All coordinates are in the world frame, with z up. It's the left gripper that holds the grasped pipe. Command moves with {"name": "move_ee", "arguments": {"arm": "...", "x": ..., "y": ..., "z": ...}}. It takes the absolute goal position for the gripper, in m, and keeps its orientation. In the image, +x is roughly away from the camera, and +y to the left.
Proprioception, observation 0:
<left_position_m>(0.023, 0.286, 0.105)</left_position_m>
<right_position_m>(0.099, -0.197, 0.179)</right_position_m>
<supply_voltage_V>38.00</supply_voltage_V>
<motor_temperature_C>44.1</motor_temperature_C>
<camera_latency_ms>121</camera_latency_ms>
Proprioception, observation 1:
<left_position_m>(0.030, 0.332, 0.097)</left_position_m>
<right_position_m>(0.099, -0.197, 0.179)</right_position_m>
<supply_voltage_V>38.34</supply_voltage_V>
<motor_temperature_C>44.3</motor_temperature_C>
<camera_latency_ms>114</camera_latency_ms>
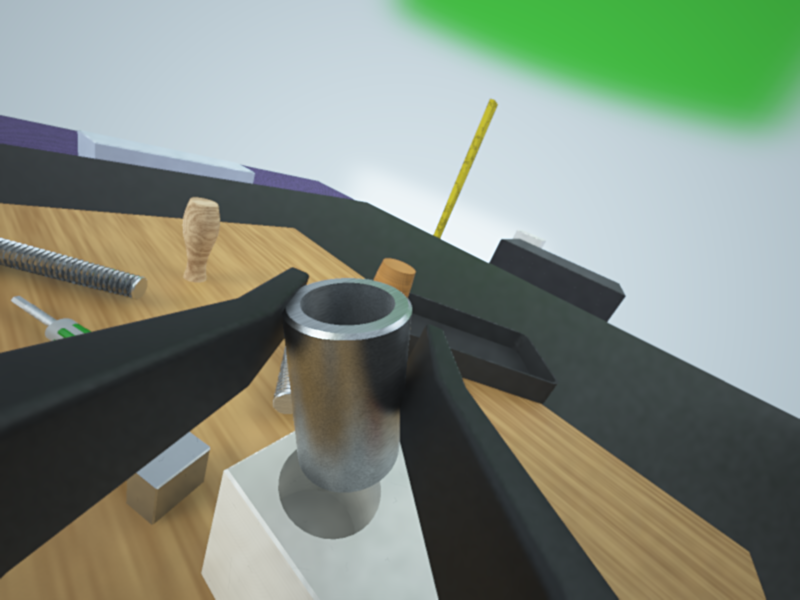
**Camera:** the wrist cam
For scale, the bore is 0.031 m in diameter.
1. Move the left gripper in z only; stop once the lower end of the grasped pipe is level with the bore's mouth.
{"name": "move_ee", "arguments": {"arm": "left", "x": 0.030, "y": 0.332, "z": 0.086}}
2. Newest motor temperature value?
44.3 C
